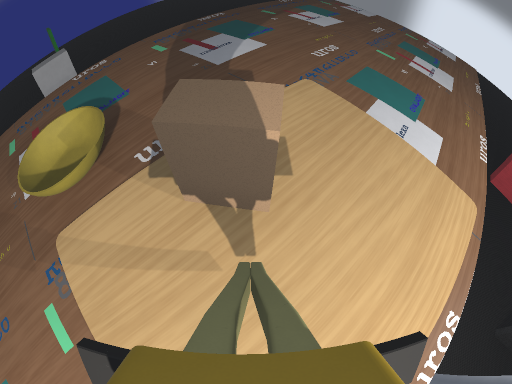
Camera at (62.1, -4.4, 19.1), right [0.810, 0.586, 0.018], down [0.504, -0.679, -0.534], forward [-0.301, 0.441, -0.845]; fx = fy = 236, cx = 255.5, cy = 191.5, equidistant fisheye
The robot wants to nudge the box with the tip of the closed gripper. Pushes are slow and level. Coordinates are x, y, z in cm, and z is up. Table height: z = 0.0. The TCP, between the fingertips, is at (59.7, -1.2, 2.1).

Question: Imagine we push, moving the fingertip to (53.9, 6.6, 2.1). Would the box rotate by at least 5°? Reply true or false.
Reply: true

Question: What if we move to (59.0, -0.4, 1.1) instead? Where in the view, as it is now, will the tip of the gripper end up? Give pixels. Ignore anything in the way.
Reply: (249, 261)

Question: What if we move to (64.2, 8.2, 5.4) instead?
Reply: (371, 189)
